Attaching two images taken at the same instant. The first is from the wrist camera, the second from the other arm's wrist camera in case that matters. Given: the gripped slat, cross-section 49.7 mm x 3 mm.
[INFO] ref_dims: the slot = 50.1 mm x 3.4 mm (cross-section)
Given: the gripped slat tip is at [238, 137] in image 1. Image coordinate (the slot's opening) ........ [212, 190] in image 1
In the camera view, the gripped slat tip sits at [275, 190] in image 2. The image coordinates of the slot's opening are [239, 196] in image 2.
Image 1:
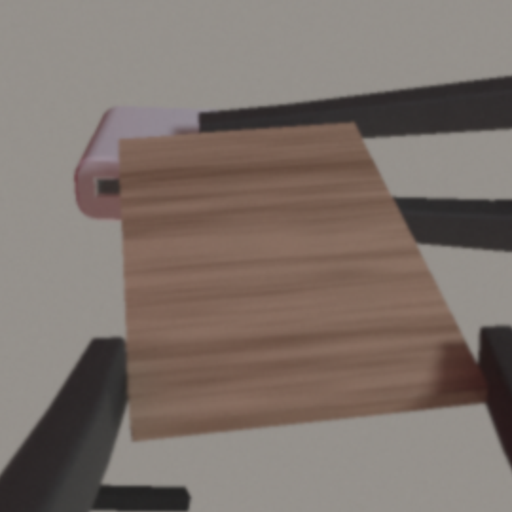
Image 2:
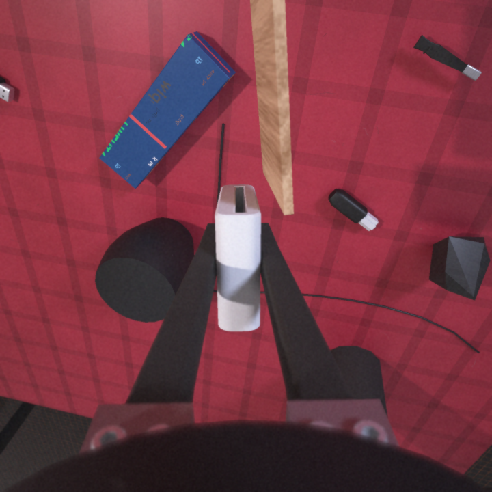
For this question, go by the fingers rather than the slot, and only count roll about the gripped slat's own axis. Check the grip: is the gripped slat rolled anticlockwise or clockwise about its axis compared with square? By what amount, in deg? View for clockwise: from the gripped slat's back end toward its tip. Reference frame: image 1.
1 degree clockwise
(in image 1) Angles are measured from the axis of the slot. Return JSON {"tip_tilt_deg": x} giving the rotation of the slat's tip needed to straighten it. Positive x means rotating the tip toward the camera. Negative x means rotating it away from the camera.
{"tip_tilt_deg": -4}
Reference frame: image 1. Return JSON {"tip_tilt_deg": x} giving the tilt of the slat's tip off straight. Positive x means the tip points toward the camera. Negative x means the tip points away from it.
{"tip_tilt_deg": 4}
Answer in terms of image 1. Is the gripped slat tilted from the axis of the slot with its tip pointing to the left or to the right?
left
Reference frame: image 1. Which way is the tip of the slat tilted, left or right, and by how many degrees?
Left, 9 degrees
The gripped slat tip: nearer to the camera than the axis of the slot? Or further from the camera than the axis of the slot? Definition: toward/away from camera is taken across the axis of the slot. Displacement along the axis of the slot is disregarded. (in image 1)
nearer
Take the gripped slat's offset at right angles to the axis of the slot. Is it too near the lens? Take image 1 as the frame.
Yes
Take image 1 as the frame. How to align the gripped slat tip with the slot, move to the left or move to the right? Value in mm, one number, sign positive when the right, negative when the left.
-4
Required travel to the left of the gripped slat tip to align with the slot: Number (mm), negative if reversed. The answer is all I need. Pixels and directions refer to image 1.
4
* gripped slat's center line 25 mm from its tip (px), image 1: [252, 188]
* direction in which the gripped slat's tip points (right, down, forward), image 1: [-0.17, -0.59, 0.79]
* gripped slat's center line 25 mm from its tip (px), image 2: [271, 119]
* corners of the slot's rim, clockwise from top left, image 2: [235, 186], [243, 186], [245, 212], [235, 212]
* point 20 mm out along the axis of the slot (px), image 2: [239, 142]
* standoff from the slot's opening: 4 mm
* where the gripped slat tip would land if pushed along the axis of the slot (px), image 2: [275, 199]
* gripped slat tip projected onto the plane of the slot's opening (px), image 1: [238, 132]
